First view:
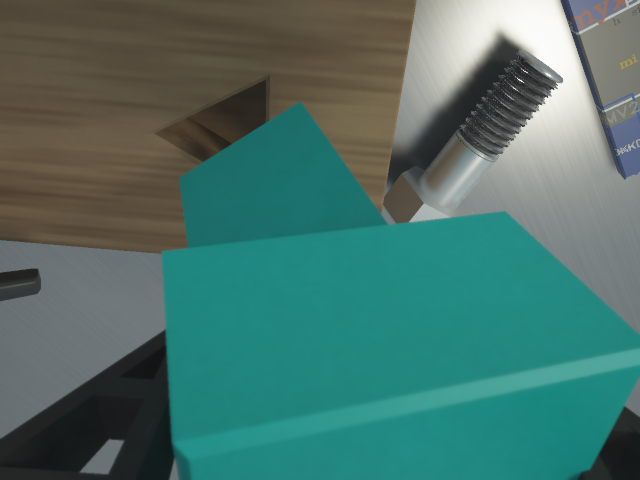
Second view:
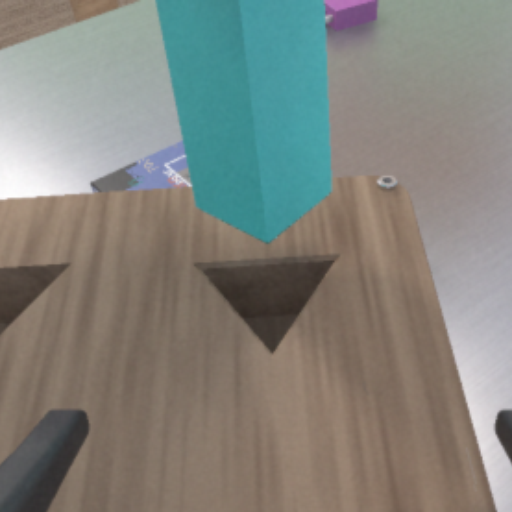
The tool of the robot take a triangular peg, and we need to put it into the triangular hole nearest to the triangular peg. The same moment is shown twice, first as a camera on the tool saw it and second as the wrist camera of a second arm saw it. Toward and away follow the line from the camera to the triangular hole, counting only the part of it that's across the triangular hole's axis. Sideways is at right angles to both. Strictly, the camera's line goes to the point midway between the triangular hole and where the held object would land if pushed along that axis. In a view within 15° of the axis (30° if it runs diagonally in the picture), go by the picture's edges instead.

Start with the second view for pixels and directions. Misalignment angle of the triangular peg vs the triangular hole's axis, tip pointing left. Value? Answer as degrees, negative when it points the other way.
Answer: -2
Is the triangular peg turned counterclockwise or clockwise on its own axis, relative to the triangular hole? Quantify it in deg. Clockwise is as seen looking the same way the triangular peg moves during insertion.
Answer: 2° counterclockwise
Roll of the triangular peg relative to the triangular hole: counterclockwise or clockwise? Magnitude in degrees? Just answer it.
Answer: 2° counterclockwise
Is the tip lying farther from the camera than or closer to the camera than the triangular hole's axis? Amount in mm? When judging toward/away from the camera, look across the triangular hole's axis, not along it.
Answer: 9.7 mm farther
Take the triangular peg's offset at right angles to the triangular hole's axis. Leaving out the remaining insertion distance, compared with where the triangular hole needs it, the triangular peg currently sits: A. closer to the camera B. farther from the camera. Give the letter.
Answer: B
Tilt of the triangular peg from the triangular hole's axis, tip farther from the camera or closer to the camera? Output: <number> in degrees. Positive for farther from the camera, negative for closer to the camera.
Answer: -18
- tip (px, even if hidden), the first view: [259, 168]
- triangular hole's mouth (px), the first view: [227, 141]
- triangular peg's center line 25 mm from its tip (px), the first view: [282, 224]
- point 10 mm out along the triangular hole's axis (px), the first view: [219, 159]
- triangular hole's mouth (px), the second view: [269, 289]
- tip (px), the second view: [265, 217]
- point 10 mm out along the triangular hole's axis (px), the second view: [265, 253]
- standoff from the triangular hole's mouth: 11.7 mm
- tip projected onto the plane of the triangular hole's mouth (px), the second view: [269, 260]
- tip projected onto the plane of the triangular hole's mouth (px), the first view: [266, 146]
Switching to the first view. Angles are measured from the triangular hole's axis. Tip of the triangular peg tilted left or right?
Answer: Left
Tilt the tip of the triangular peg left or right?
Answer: Right
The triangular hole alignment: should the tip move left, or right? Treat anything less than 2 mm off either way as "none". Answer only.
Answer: left
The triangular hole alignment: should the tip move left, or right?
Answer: left
